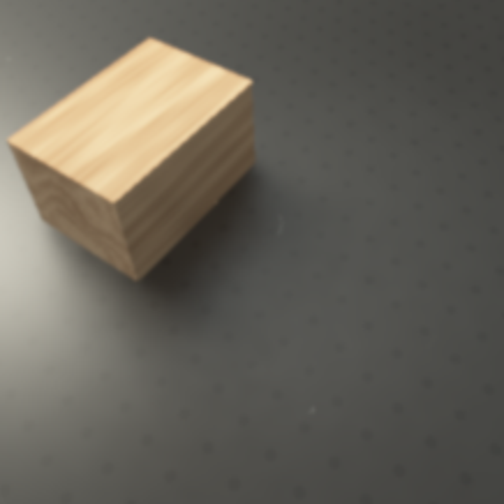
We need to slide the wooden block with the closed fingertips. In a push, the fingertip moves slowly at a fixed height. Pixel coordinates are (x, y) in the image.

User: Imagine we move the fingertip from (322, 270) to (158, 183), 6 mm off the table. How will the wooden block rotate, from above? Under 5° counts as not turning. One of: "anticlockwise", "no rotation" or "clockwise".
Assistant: no rotation
